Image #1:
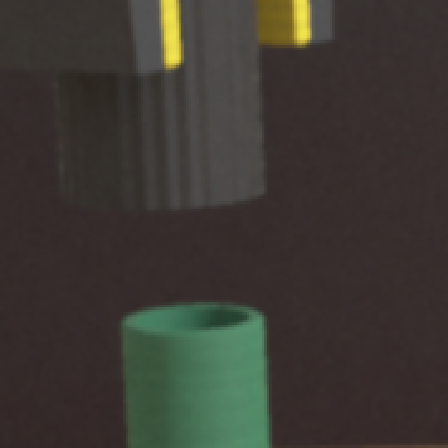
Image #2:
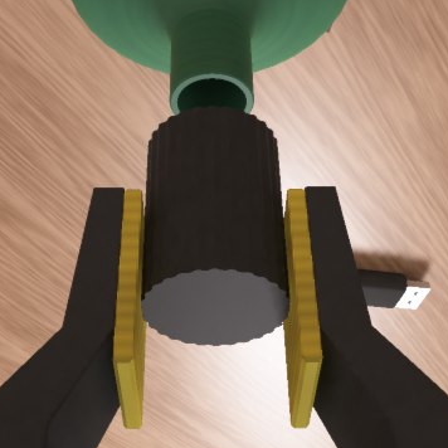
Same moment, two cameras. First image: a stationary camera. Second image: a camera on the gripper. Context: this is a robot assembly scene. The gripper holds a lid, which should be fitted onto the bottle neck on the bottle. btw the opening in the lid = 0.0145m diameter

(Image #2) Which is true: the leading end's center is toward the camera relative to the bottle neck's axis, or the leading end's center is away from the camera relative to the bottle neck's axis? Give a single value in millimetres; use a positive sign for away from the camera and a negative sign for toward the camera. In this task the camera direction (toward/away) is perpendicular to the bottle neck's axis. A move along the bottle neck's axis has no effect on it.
-2.6
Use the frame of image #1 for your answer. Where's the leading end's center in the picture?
(163, 193)
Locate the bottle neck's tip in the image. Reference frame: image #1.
(192, 318)
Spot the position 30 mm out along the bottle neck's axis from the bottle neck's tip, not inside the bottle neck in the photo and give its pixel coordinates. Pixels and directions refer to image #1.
(177, 4)
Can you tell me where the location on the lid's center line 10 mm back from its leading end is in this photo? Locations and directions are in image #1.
(158, 88)
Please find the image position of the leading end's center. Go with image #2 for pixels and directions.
(212, 150)
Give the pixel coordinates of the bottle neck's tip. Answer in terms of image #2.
(211, 102)
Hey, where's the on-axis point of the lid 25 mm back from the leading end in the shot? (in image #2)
(215, 301)
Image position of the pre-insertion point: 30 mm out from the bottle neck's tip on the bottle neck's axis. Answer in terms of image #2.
(214, 265)
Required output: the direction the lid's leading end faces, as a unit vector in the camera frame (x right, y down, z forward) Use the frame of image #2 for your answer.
[0.00, -0.75, 0.67]
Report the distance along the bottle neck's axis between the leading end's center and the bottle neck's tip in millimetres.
12.0 mm
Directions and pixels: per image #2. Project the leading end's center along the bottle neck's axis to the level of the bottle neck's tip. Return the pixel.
(211, 91)
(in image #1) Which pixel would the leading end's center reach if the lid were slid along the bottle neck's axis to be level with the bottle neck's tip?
(170, 316)
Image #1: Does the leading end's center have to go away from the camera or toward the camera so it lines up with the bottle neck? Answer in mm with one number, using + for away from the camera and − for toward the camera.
-1.6
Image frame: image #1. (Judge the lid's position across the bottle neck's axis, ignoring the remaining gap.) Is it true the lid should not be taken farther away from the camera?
Yes
